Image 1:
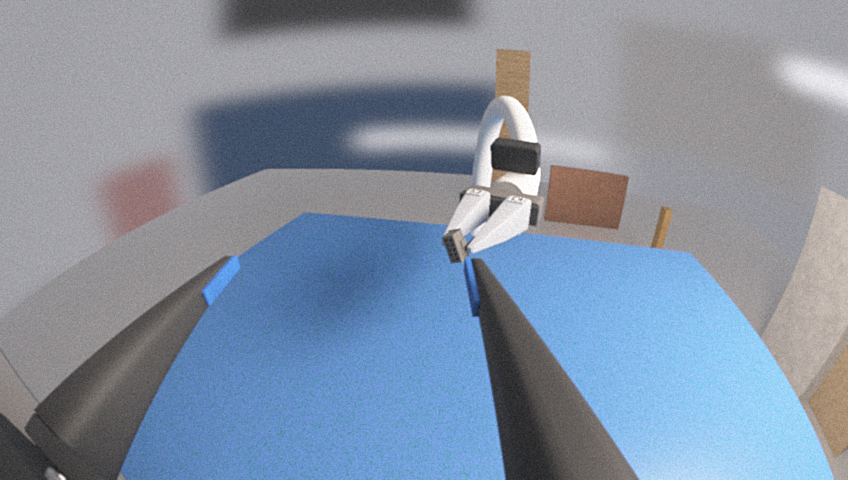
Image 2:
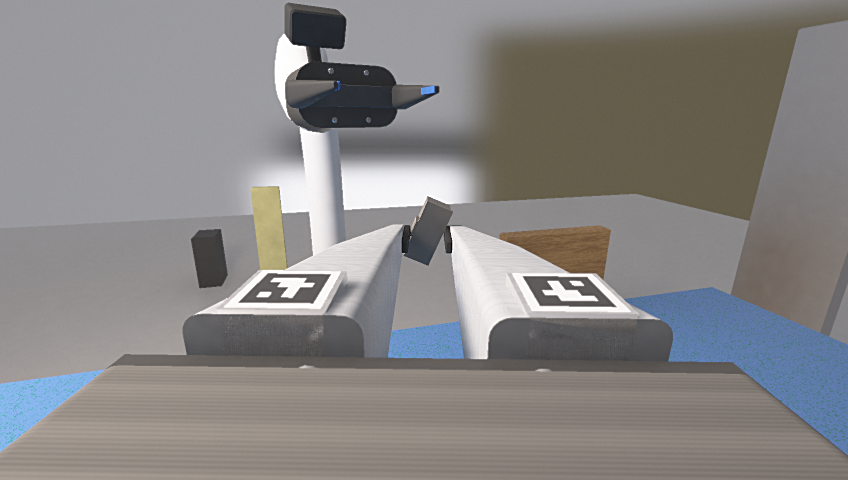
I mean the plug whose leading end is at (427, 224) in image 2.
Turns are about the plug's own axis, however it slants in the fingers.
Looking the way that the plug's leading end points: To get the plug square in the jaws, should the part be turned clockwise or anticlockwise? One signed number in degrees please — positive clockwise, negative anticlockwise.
-23
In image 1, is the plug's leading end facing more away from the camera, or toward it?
Toward
